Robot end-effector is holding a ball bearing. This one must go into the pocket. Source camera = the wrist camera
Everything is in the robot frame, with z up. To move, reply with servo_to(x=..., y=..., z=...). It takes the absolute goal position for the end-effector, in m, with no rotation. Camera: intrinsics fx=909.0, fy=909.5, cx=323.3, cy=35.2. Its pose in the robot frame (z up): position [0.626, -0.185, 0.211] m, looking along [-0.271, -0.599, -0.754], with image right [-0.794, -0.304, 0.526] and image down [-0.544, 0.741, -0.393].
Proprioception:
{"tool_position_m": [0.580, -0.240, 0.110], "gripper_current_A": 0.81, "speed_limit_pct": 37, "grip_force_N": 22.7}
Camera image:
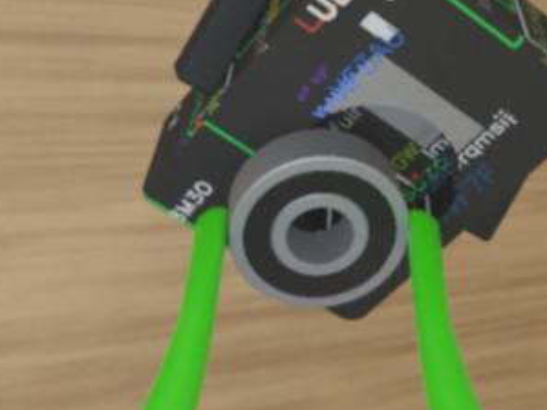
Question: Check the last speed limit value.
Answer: 37%
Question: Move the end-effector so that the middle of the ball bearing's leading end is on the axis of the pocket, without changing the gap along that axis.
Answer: servo_to(x=0.575, y=-0.243, z=0.116)
